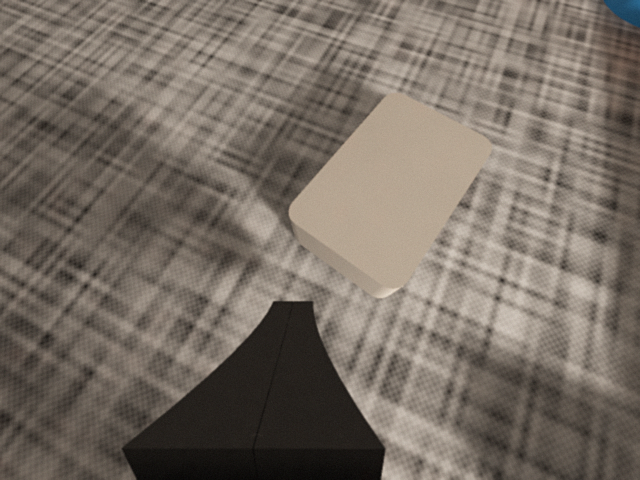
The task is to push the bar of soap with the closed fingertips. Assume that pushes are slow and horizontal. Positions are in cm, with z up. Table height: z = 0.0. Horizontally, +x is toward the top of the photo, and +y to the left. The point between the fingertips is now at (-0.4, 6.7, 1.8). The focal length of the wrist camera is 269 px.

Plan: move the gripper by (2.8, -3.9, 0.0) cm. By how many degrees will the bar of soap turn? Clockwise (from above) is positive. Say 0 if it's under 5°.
-19
